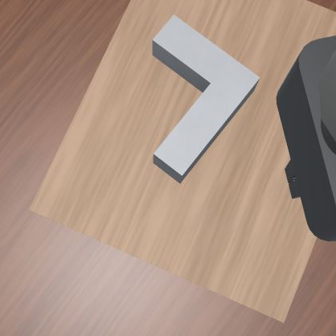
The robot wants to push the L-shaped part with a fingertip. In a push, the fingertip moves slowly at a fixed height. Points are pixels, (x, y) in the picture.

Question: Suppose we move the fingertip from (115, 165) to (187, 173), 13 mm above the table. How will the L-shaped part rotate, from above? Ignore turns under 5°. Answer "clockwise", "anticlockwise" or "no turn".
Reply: anticlockwise
